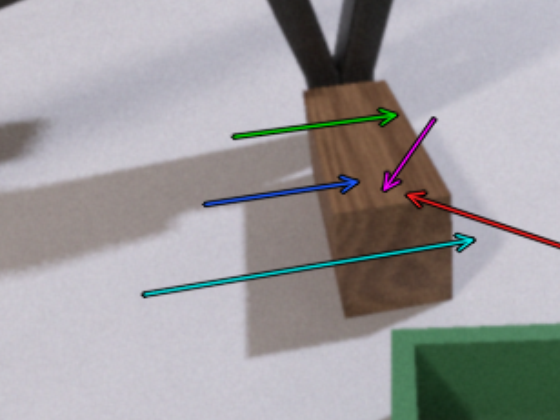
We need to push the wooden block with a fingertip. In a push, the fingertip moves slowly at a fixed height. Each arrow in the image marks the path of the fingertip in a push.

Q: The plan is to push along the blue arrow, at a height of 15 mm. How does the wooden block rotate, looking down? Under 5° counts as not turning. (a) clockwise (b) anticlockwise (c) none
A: c
